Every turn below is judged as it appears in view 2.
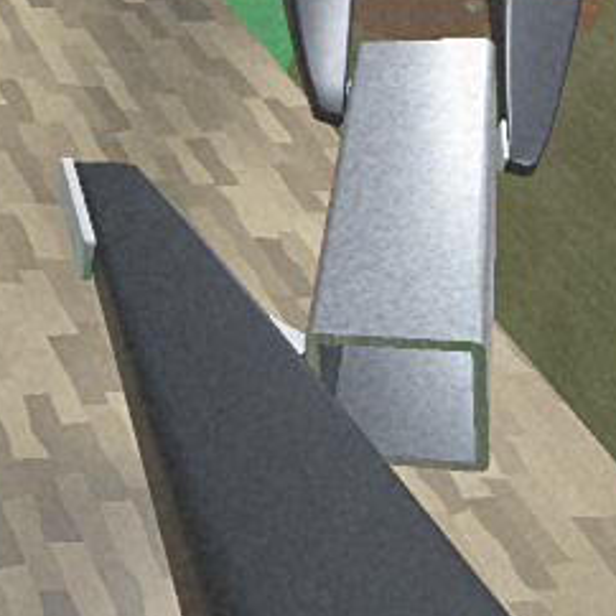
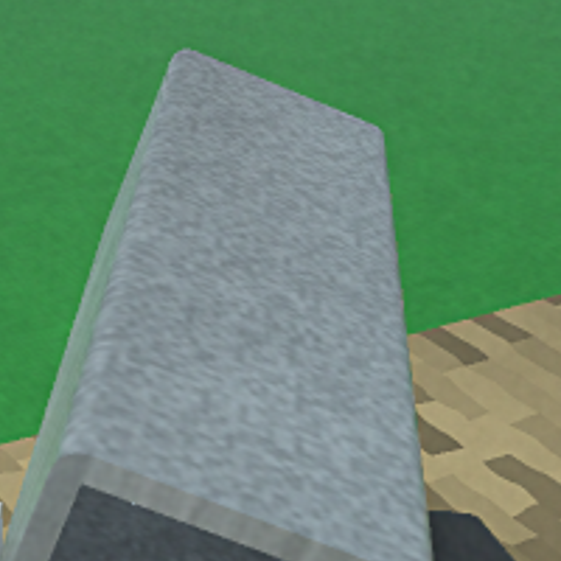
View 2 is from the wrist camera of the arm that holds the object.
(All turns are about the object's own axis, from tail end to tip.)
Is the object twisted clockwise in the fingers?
Yes
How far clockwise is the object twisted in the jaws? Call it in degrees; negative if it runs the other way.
21.1
